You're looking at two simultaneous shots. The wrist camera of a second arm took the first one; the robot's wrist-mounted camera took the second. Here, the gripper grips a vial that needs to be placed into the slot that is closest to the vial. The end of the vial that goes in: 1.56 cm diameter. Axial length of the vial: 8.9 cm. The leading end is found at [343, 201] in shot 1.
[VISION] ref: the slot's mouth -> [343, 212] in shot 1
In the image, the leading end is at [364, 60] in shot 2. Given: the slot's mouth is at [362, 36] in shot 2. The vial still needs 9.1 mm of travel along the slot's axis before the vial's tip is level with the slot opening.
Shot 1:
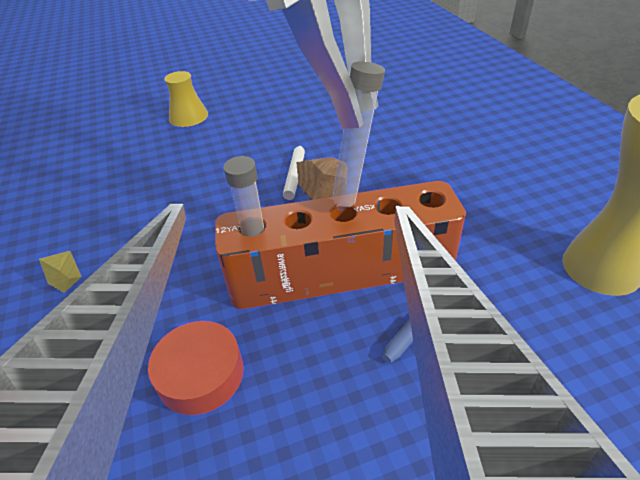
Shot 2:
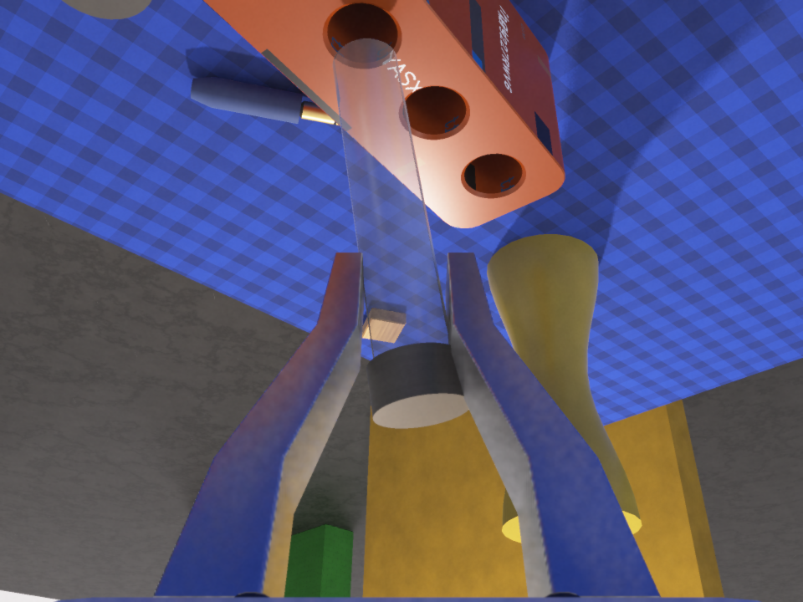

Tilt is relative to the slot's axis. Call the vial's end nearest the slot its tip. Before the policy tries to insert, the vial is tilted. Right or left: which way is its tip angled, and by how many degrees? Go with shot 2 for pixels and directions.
Left, 10 degrees
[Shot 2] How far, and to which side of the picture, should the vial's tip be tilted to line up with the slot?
10° to the right
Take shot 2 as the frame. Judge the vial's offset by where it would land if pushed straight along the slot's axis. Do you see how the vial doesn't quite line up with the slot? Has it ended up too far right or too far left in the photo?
It's ended up too far right.
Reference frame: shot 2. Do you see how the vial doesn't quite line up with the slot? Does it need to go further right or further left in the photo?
It needs to go further left.
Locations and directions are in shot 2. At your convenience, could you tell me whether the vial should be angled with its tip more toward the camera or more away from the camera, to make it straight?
Away
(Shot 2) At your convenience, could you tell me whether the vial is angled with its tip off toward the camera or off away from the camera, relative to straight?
Toward
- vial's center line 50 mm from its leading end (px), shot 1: [356, 132]
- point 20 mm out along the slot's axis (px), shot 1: [342, 188]
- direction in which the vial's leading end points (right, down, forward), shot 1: [-0.12, 0.77, 0.62]
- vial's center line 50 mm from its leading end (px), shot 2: [393, 236]
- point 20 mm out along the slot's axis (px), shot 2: [358, 91]
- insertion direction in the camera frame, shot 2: [0.01, -0.83, 0.56]
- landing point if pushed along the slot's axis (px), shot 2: [366, 36]
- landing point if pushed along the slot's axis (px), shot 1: [343, 211]
